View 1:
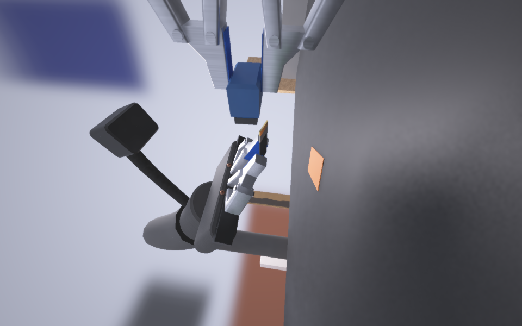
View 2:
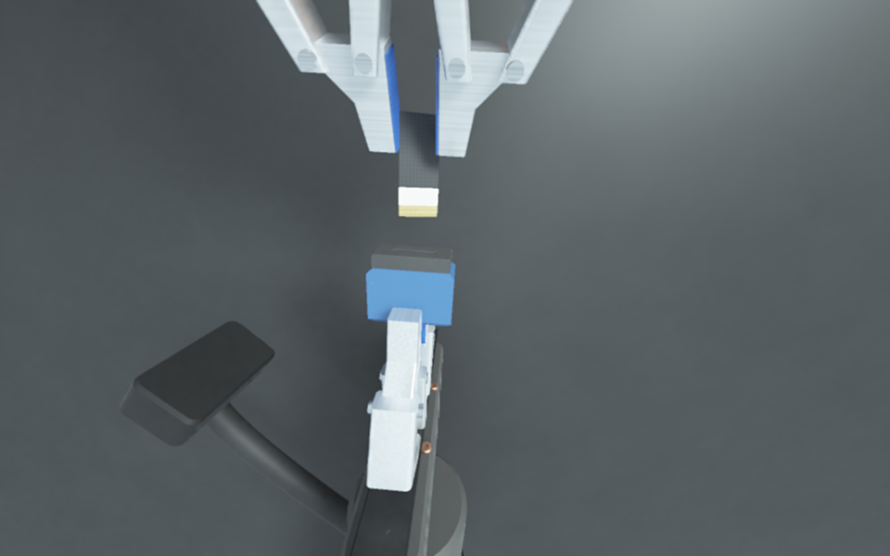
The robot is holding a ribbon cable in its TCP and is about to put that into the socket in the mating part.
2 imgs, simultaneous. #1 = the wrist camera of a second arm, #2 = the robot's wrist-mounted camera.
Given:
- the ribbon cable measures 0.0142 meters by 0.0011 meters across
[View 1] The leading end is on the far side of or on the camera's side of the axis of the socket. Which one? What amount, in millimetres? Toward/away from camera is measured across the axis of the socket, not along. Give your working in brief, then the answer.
View 1: leading end at [263, 125], socket at [248, 112]
View 2: leading end at [417, 215], socket at [414, 251]
Let g be the gap along the axis, d the offset away from view 1's camera, and s the offset to the right in view 1
s ≈ 10.0 mm
In view 1 it looks 10.0 mm out along the axis: 0.82 g - 0.57 d + 0.03 s = 10.0
In view 2 it looks 1.2 mm across the axis (right is positive): 0.97 d + 0.25 s = 1.2
Solving: g = 10.9 mm, d = -1.3 mm
Answer: 1.3 mm to the camera's side

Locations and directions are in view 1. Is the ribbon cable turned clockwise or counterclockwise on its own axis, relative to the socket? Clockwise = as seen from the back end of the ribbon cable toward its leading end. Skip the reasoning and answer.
counterclockwise

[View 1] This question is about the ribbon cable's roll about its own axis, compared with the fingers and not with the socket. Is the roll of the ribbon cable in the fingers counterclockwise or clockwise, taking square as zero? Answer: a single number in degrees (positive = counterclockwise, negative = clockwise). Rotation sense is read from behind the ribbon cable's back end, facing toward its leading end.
19
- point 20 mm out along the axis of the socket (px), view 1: [250, 134]
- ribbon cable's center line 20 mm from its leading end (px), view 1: [263, 145]
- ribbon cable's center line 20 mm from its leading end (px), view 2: [419, 158]
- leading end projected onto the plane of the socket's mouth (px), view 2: [417, 243]
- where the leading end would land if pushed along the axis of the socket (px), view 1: [263, 113]

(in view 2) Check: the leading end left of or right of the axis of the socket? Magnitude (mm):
1.1 mm right

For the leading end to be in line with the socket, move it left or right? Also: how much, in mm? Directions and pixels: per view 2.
1.1 mm left

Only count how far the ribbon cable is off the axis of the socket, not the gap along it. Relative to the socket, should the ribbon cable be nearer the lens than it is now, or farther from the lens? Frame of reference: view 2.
Nearer

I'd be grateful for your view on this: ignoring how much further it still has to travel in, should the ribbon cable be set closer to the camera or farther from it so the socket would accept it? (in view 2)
closer
